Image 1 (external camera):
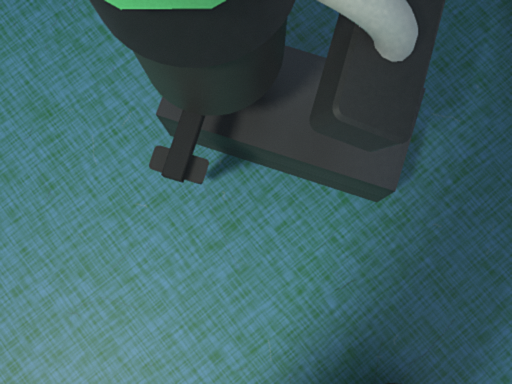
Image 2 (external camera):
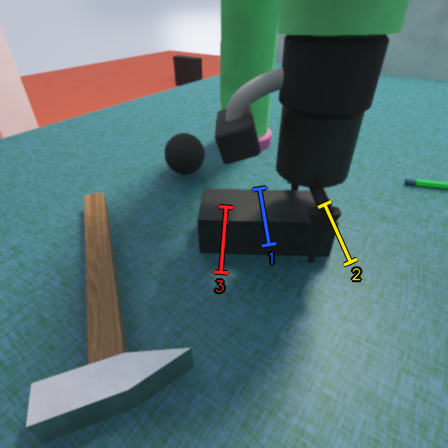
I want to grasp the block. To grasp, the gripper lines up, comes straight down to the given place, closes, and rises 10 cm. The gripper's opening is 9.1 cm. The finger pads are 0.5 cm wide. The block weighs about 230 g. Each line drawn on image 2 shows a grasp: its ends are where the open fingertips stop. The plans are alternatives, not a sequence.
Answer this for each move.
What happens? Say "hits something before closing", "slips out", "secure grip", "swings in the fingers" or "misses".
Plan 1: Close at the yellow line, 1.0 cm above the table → misses
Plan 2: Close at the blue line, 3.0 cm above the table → secure grip
